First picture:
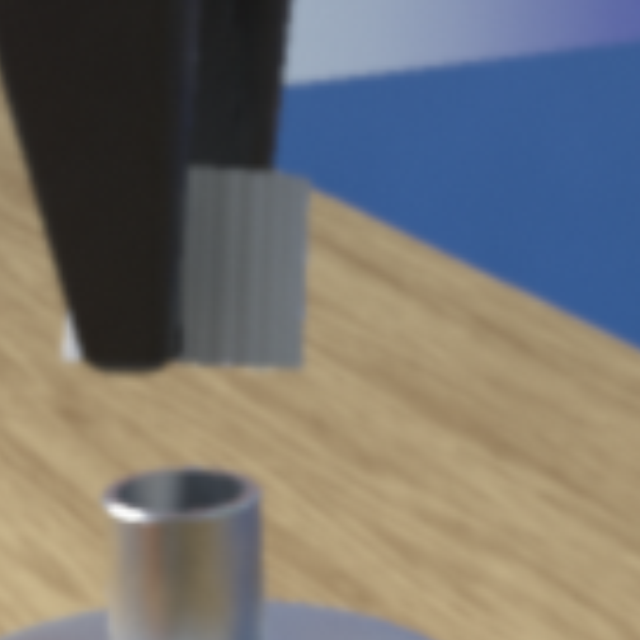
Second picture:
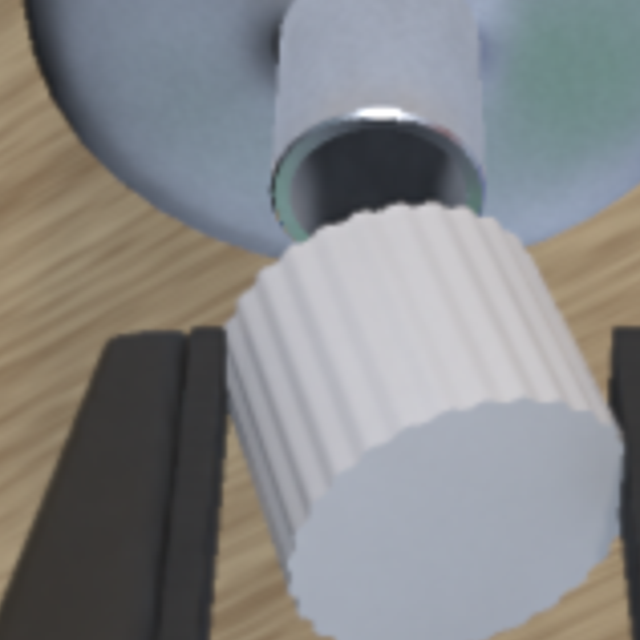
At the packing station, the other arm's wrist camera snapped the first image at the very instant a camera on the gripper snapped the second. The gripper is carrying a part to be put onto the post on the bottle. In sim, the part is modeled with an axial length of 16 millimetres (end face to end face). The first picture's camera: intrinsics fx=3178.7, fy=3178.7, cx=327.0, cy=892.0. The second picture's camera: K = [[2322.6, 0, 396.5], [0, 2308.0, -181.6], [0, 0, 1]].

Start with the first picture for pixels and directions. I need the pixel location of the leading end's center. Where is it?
(183, 364)

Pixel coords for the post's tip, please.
(180, 491)

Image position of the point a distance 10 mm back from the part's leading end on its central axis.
(188, 247)

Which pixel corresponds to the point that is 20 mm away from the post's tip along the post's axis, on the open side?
(168, 268)

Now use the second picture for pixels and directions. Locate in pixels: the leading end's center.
(380, 331)

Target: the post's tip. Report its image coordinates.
(378, 196)

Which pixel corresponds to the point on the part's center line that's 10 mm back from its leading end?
(431, 450)

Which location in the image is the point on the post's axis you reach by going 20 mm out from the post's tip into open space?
(375, 426)

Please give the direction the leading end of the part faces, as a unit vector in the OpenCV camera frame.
[-0.30, -0.53, 0.80]

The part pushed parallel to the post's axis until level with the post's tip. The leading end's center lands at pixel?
(381, 205)

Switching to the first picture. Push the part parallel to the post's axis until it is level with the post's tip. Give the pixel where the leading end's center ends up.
(190, 490)

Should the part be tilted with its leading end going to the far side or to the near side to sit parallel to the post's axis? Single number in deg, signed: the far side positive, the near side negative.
16.6

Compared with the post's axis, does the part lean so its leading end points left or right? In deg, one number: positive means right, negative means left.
-5.2

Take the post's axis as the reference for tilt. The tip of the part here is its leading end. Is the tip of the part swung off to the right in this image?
No.

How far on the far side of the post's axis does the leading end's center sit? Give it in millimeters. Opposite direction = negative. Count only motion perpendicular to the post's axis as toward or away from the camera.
0.0

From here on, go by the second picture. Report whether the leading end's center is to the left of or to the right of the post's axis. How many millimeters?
0.2 mm right
